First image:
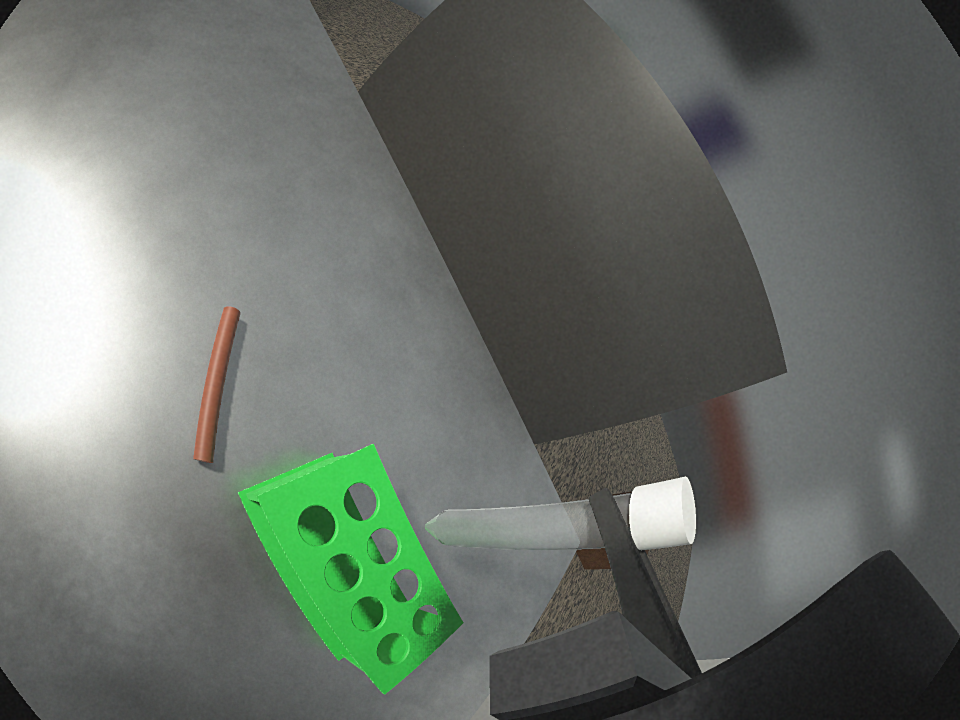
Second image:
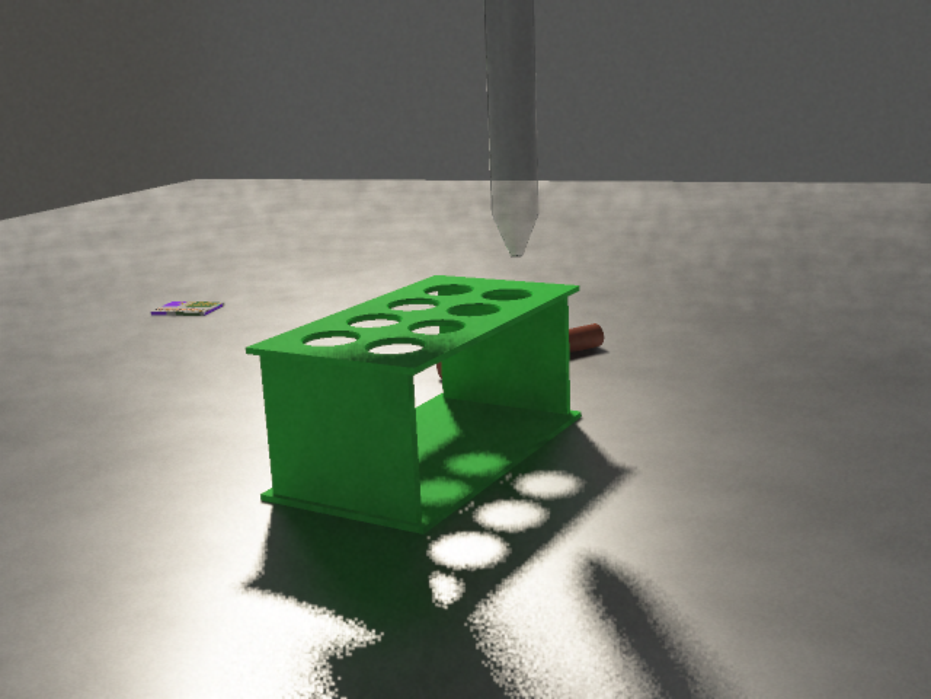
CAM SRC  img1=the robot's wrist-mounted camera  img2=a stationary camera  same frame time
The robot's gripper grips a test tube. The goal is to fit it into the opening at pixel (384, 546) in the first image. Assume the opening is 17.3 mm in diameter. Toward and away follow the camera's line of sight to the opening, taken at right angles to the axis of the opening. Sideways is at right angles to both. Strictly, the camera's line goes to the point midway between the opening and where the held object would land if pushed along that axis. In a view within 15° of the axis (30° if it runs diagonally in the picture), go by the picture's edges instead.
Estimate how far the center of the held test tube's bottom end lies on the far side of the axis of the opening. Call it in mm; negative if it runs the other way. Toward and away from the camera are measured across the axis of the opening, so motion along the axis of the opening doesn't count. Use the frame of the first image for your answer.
+9.4

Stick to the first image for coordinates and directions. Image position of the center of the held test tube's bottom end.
x=428, y=526

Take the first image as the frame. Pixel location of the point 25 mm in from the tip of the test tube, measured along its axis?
x=468, y=528

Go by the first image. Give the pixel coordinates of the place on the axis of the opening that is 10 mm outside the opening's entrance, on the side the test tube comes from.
x=397, y=549

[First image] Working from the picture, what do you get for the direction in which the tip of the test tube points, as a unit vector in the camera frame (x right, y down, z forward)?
[-0.70, 0.33, 0.63]

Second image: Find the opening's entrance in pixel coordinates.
x=473, y=309

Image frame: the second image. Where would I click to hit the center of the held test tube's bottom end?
x=516, y=256

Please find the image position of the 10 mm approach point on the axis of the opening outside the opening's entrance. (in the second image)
x=472, y=279

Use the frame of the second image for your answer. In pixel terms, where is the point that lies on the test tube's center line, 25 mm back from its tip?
x=514, y=178

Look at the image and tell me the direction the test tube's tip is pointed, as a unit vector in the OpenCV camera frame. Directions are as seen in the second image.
[0.04, 0.97, 0.25]

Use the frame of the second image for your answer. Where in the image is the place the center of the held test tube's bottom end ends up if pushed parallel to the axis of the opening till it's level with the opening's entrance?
x=518, y=310

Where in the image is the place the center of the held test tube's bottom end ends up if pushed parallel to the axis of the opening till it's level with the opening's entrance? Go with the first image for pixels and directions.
x=404, y=524
